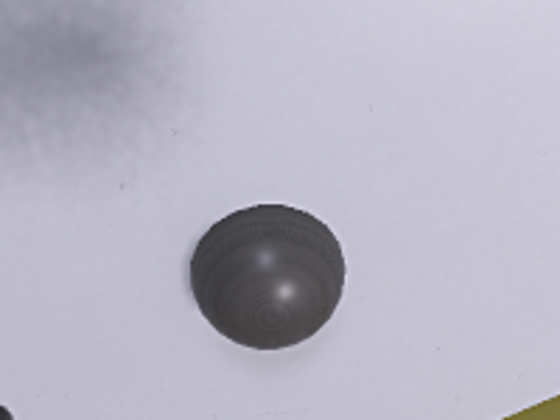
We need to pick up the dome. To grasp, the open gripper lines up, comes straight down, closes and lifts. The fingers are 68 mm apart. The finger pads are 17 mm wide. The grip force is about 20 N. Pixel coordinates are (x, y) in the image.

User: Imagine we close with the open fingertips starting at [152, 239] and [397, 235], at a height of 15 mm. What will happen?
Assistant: It slips out as the fingers close.
